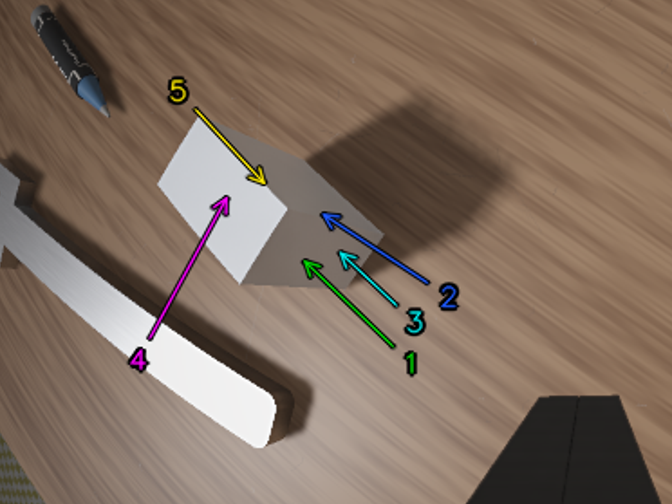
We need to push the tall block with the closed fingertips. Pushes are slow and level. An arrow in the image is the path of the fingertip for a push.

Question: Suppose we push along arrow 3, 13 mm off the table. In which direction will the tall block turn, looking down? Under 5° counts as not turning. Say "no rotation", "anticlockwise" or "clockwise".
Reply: no rotation
